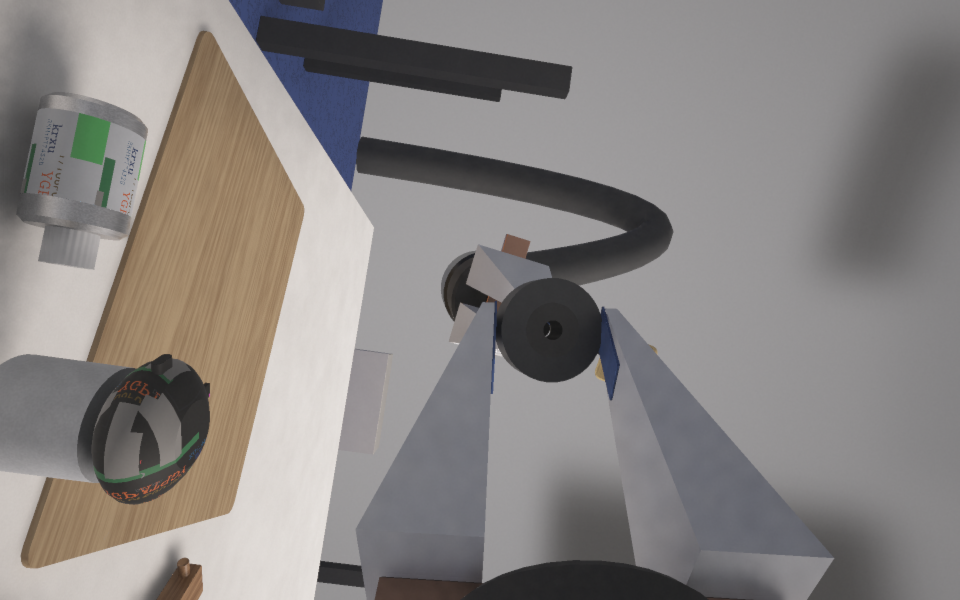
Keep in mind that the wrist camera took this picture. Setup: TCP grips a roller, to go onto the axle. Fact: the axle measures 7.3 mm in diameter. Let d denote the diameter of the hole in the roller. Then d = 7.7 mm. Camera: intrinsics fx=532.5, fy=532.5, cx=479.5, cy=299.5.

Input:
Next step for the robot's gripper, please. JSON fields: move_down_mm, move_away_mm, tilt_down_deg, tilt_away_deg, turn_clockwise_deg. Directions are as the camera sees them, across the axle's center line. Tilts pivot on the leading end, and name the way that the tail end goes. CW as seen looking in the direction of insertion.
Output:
{"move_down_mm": 0.1, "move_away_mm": 0.1, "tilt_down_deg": 0, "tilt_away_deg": 0, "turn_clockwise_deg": 0}
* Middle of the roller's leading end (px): x=541, y=328
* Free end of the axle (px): x=541, y=328
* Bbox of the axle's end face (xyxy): [533, 320, 549, 337]
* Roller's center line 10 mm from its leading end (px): x=548, y=329
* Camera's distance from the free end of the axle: 22.7 cm
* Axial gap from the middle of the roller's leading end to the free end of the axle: 1 mm
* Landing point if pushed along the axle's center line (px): x=541, y=328
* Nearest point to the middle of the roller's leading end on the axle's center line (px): x=542, y=328
